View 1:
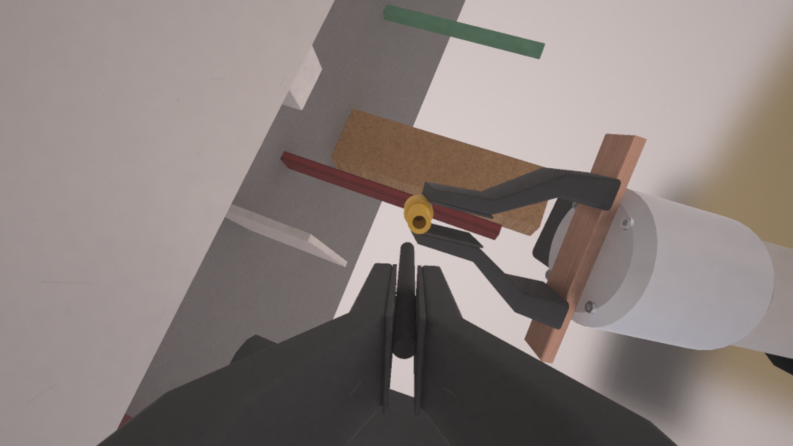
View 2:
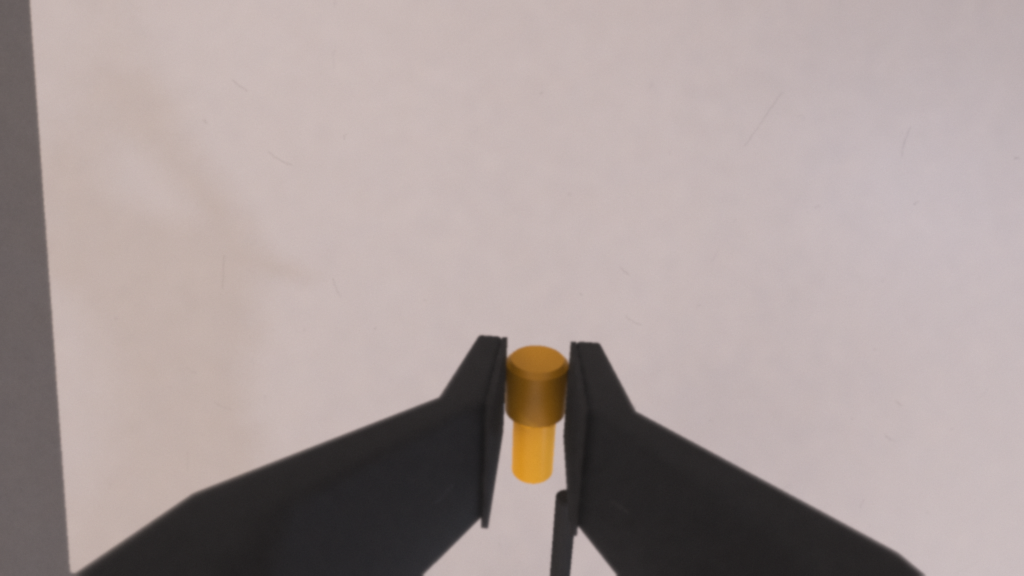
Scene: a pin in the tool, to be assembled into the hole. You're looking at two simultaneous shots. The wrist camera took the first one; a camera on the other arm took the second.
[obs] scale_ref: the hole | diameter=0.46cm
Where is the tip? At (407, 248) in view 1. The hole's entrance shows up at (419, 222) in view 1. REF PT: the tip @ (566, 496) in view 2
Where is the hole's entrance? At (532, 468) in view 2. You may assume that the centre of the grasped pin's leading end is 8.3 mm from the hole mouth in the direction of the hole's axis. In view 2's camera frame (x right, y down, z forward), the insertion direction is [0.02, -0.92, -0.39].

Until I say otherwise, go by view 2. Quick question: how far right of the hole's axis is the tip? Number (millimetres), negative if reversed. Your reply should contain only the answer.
7.0

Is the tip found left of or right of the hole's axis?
right

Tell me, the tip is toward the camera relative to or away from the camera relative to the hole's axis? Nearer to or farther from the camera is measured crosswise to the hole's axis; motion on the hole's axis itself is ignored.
away

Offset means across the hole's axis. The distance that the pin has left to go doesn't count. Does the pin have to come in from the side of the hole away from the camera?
Yes

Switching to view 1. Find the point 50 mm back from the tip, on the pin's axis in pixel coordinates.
(404, 329)

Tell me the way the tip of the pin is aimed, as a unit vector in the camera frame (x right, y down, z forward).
[0.04, -0.23, 0.97]

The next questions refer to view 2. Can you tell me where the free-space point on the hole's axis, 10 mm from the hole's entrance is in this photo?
(530, 508)

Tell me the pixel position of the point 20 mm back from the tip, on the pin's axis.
(560, 566)

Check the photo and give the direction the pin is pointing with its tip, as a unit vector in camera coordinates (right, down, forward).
[0.02, -0.92, -0.39]

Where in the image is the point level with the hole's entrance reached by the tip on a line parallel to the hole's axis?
(569, 463)

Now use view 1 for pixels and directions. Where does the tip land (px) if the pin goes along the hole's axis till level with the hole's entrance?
(407, 240)
